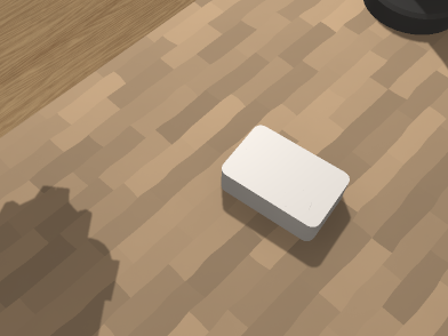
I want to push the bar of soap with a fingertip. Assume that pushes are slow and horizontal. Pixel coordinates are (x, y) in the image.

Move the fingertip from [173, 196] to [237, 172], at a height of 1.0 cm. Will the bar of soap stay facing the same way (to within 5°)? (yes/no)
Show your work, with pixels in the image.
In the image, it goes mostly right.
The center of mass is at [283, 181].
The push's line passes above the center of mass.
Pushing right, above the center of mass, turns it clockwise.
Answer: no
